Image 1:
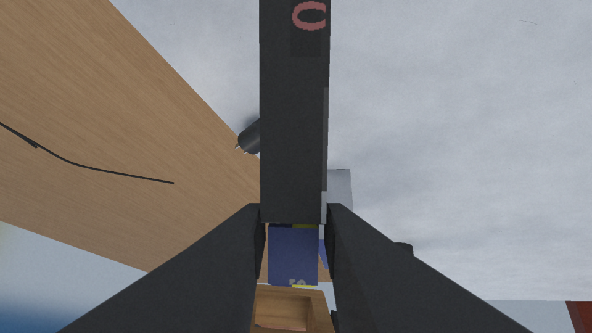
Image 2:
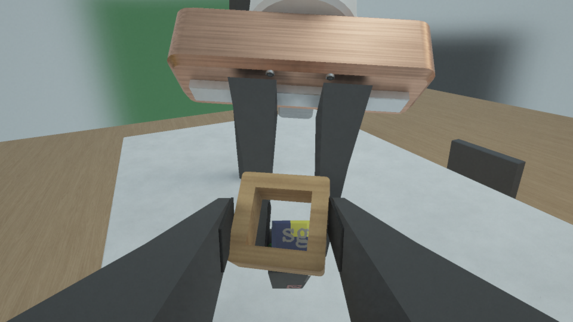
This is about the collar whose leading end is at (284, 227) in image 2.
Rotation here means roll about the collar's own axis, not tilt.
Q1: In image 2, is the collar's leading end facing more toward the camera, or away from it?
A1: Away
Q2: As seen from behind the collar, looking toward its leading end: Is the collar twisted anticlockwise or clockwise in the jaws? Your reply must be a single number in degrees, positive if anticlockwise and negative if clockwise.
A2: -7.6
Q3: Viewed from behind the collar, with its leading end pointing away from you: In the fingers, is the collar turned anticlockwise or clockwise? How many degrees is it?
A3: 7.6 deg clockwise
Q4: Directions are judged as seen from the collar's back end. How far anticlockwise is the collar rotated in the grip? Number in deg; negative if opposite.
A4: -7.6
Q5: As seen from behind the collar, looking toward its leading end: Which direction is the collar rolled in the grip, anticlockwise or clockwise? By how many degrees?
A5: 7.6 deg clockwise
